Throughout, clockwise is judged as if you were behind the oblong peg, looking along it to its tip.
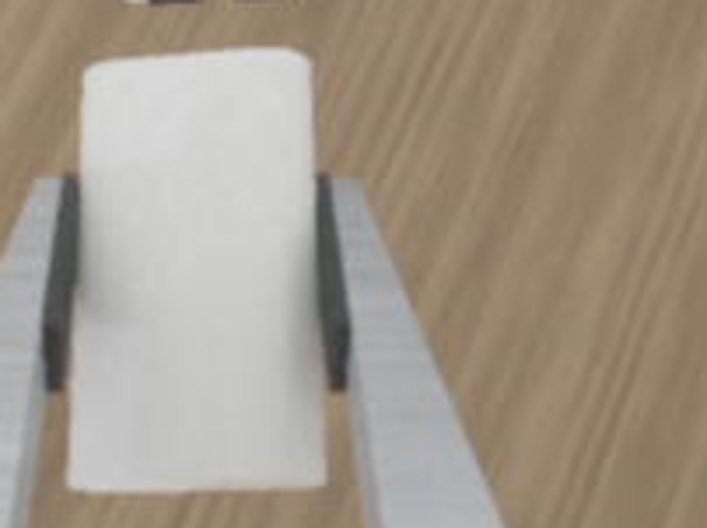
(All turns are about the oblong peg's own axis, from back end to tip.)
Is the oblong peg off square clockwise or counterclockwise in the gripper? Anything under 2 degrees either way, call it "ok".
counterclockwise
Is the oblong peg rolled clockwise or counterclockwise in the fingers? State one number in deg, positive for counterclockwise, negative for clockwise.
+13
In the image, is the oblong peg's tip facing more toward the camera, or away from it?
away
